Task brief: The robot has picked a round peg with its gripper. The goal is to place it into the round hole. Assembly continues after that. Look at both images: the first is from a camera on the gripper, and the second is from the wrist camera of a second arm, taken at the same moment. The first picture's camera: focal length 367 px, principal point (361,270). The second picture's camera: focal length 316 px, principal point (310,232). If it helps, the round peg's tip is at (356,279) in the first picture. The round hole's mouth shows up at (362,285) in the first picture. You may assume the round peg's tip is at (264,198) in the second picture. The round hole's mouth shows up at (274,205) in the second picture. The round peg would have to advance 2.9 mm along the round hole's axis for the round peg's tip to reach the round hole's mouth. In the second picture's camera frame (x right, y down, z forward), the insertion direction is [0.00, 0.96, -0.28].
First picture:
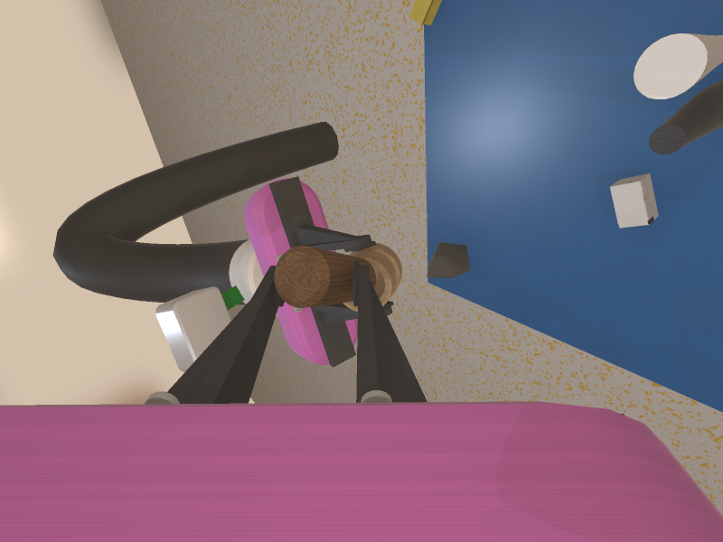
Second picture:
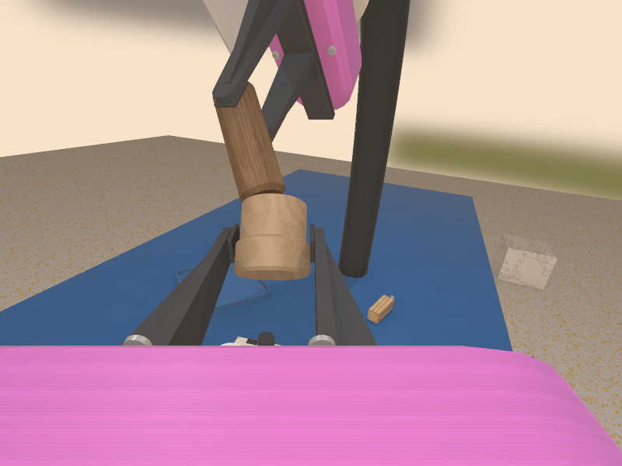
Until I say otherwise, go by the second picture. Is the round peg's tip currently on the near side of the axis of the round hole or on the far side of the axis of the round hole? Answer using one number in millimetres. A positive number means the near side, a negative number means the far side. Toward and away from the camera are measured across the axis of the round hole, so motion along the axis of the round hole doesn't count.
0.5
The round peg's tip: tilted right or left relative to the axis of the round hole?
right
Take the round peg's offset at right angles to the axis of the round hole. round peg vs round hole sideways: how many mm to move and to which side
4.4 mm, right
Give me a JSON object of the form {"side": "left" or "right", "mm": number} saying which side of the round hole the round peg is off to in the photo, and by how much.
{"side": "left", "mm": 4.4}
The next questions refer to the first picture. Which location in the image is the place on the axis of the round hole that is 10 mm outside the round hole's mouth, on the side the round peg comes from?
(358,292)
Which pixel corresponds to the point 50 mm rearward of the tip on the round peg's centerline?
(303,276)
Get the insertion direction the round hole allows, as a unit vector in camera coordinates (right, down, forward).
[0.21, -0.25, 0.95]
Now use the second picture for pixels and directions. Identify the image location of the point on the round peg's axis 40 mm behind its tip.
(240,116)
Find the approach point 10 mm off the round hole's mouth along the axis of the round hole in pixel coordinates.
(275,183)
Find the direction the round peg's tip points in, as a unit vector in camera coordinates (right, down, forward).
[0.29, 0.93, -0.23]
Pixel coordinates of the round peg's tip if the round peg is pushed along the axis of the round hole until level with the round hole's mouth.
(263,204)
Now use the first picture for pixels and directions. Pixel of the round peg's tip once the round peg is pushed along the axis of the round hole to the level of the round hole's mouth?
(357,277)
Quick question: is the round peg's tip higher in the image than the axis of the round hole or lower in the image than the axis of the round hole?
higher
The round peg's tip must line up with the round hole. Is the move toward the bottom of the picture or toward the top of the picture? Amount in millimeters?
down, 3.8 mm
